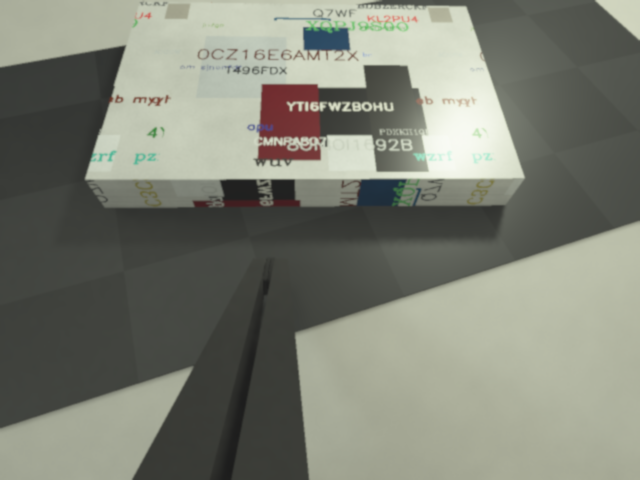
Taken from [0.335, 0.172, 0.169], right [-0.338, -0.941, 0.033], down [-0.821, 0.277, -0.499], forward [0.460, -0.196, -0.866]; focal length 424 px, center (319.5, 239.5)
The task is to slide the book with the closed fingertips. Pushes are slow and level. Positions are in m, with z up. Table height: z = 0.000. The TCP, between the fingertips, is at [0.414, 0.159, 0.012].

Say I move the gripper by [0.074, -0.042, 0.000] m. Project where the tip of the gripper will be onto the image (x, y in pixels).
[308, 119]

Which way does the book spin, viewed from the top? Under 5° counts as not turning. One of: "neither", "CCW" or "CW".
neither

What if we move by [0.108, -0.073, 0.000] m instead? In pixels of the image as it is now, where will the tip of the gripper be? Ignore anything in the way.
[341, 64]

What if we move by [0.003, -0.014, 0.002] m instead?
[300, 247]

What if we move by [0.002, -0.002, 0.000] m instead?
[273, 259]

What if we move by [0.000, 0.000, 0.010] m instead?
[269, 253]

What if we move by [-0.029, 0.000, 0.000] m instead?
[293, 330]

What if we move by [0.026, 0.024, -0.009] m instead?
[204, 240]

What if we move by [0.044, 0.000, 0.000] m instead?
[243, 183]
